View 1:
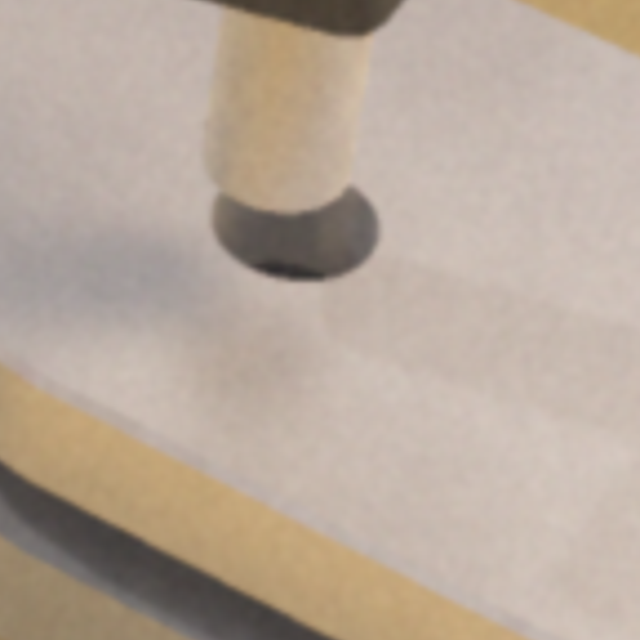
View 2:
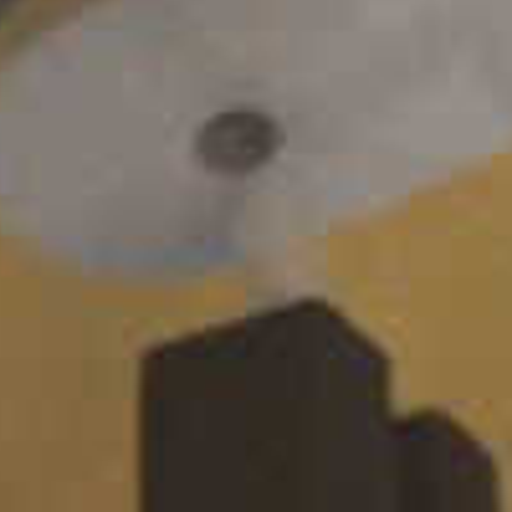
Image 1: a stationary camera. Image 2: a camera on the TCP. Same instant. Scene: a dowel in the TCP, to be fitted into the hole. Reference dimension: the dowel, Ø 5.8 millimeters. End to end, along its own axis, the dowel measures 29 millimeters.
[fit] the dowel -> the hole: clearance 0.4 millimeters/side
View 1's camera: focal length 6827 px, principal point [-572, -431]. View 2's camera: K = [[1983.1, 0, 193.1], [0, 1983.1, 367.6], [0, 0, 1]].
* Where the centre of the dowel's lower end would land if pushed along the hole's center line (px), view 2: [258, 163]
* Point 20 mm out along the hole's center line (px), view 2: [285, 369]
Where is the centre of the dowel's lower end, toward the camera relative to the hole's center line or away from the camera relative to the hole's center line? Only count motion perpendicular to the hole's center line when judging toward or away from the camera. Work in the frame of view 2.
Away
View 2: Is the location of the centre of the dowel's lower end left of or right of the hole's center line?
Right
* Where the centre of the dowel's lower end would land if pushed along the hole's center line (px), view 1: [262, 265]
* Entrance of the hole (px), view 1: [295, 222]
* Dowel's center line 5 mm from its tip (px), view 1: [291, 60]
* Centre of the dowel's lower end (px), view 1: [276, 162]
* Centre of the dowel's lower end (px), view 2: [270, 220]
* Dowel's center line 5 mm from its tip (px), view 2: [281, 274]
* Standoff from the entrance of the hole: 5 mm
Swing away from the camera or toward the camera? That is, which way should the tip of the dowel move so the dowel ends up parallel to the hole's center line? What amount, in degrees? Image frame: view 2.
Toward, 2°
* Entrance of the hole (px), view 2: [236, 143]
